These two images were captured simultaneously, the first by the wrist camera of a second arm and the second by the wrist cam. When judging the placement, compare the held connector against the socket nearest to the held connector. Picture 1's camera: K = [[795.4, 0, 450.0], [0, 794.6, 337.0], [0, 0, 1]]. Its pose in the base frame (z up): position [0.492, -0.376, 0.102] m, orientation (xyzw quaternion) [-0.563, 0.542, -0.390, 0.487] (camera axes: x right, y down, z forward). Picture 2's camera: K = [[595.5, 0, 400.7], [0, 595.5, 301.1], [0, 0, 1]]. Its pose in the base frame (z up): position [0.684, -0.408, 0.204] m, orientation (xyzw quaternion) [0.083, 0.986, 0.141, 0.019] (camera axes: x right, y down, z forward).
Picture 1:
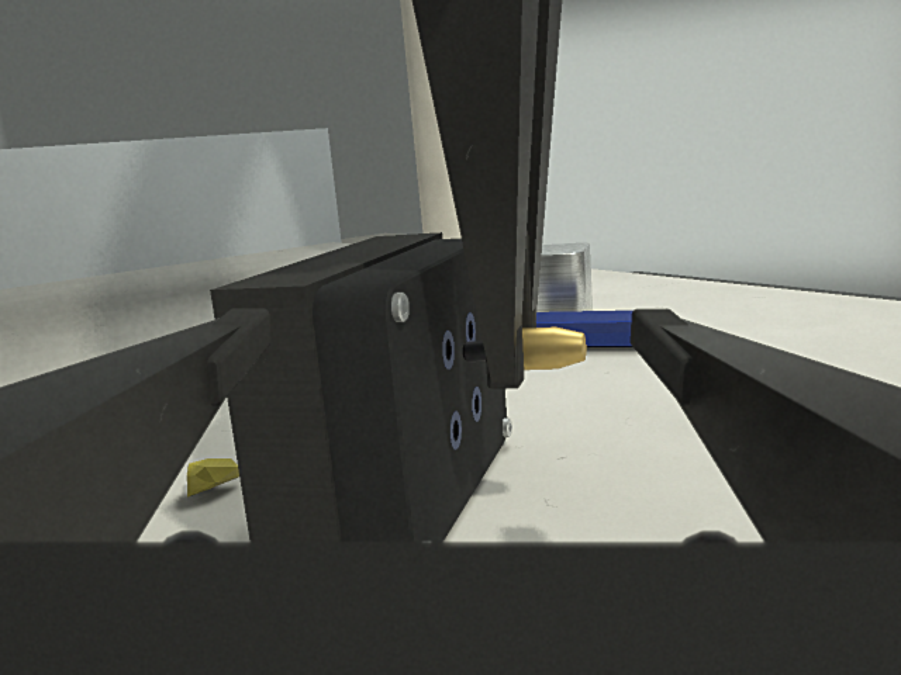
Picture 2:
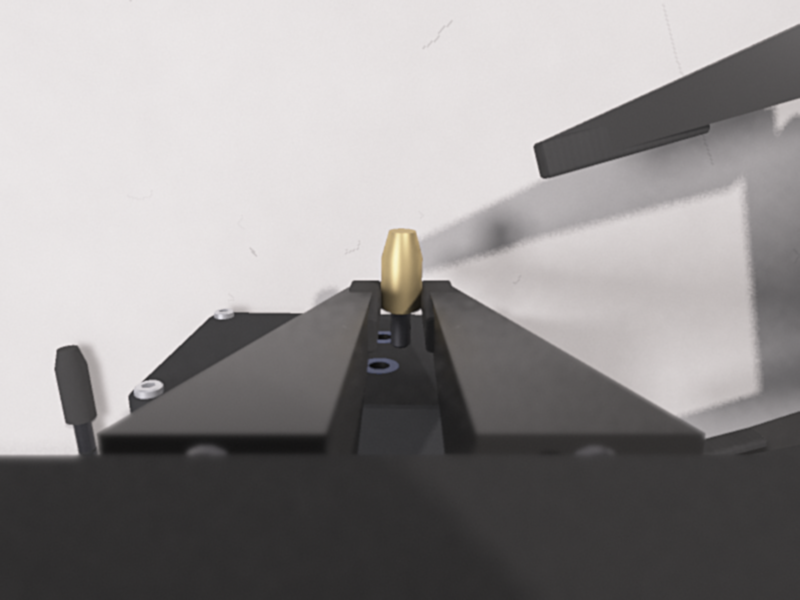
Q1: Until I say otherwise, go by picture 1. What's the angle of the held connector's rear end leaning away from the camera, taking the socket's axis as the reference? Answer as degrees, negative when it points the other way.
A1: -1

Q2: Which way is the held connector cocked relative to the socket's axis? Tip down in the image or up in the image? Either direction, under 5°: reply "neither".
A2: neither

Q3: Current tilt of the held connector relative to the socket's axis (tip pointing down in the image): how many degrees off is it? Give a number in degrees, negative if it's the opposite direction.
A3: 1

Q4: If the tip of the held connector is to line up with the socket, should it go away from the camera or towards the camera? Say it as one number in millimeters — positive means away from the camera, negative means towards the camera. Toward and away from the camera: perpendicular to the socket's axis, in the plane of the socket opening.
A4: 6

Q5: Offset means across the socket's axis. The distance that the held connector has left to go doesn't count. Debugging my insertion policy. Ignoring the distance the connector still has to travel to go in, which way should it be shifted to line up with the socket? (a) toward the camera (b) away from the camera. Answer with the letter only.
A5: b
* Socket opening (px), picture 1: [448, 350]
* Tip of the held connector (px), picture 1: [464, 351]
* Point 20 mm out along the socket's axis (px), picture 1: [519, 348]
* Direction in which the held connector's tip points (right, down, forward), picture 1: [-0.95, 0.04, 0.31]
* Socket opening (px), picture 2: [379, 365]
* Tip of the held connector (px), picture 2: [400, 345]
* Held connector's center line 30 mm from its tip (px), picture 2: [402, 237]
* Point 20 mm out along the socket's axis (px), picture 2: [379, 296]
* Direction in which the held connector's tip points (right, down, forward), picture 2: [-0.02, 0.95, 0.31]
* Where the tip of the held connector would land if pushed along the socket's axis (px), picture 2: [400, 367]
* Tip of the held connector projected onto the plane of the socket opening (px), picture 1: [441, 352]
